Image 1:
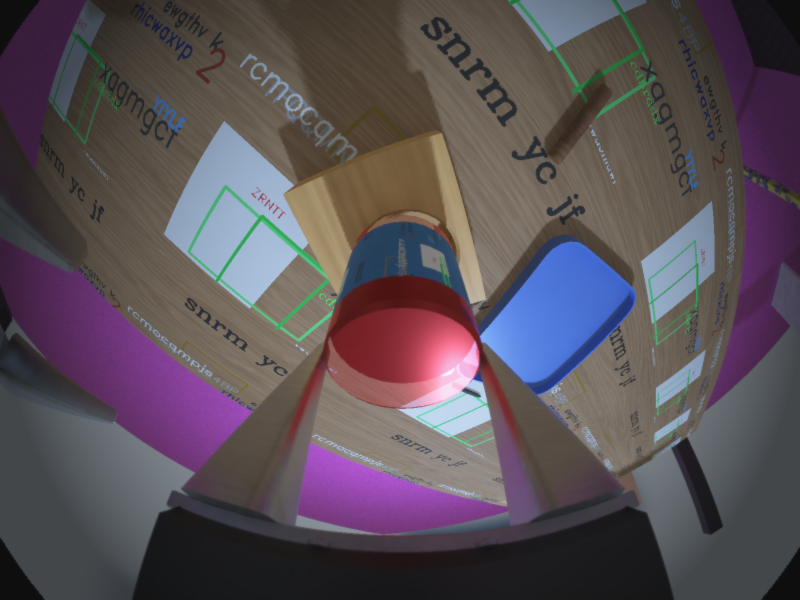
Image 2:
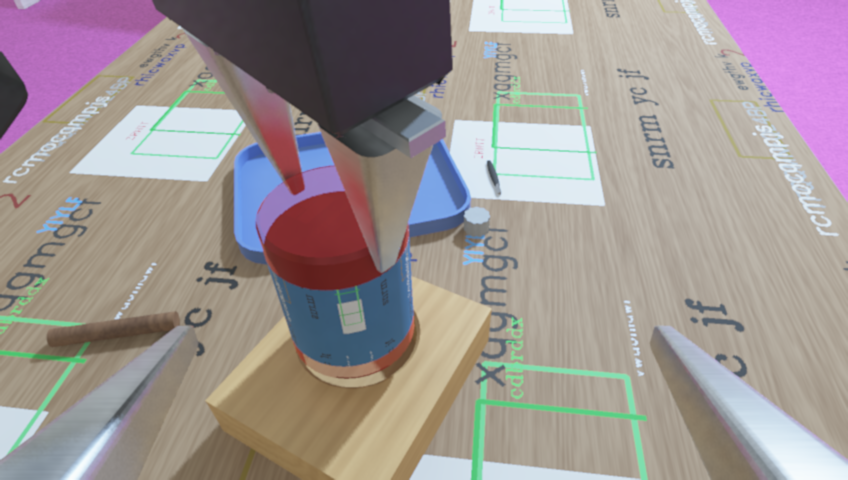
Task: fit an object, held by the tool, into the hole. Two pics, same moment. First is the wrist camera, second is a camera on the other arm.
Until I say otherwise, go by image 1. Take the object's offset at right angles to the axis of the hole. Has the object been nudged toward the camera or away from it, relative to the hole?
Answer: Toward it
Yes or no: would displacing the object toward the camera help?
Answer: No
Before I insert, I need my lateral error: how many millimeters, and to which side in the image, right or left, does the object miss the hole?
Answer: 4 mm, left
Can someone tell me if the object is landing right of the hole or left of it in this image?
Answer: It's landing left of it.
